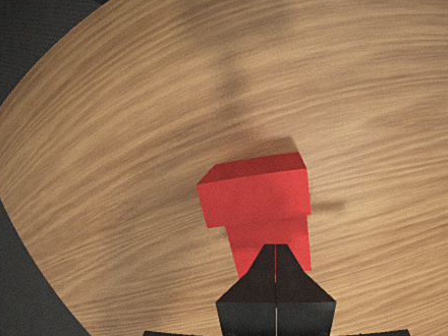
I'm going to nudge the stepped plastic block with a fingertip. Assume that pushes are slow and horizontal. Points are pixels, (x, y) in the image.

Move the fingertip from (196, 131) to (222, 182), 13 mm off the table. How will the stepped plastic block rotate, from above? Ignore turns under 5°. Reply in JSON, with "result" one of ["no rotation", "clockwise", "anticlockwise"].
{"result": "anticlockwise"}
